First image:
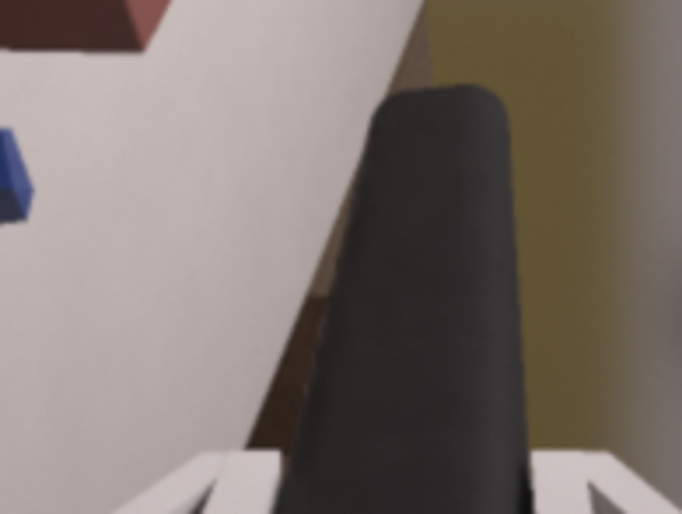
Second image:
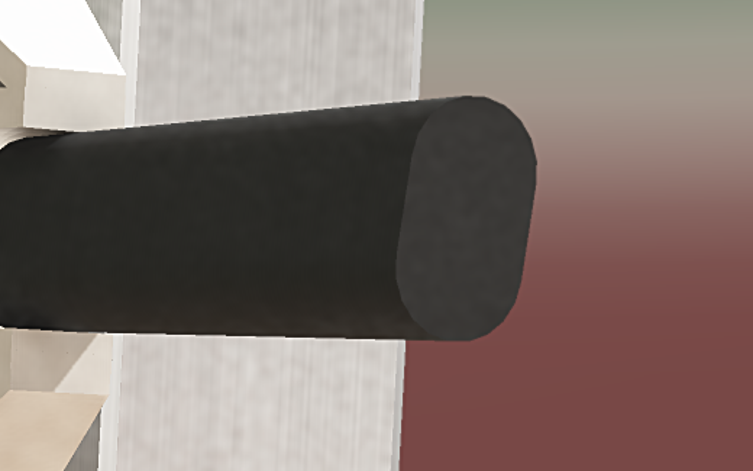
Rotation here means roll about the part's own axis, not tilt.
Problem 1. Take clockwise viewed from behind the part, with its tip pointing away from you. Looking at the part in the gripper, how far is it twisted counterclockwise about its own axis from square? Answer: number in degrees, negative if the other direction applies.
7
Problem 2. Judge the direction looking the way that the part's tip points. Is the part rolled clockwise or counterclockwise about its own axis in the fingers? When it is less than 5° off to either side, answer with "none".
counterclockwise
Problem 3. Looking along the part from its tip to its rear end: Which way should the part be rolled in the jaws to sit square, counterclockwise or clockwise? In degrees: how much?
7° counterclockwise
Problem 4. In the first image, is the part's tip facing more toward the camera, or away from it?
away
